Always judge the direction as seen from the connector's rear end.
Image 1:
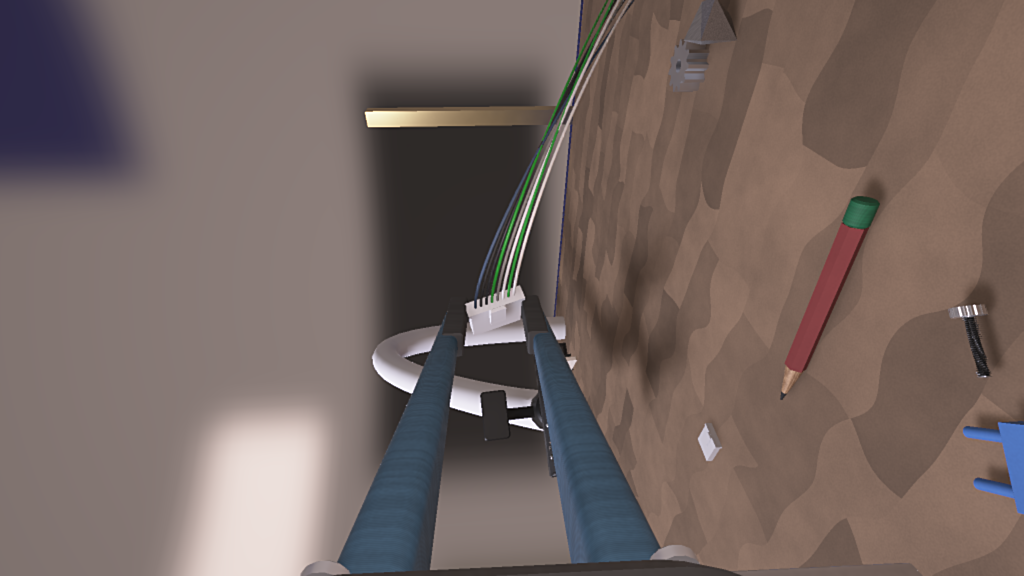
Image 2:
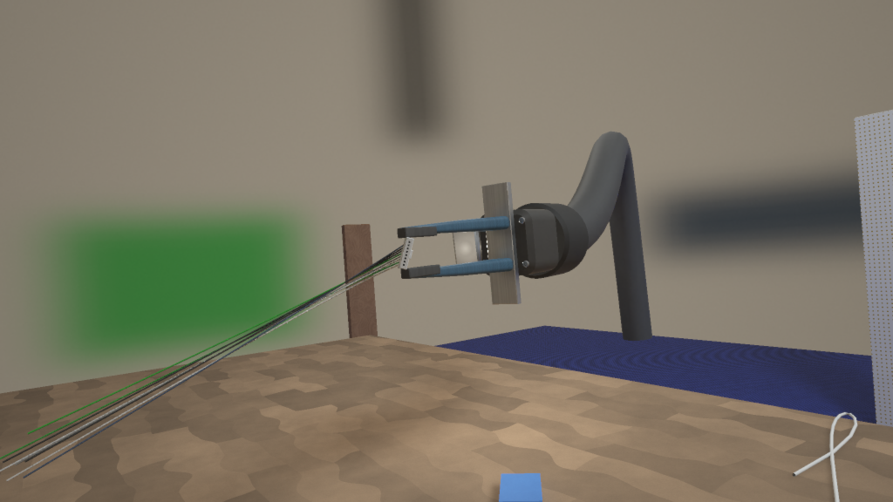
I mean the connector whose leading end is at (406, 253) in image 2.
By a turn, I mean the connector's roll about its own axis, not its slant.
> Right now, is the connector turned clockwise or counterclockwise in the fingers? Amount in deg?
Counterclockwise, 19°
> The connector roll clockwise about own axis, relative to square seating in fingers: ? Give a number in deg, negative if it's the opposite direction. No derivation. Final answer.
-19
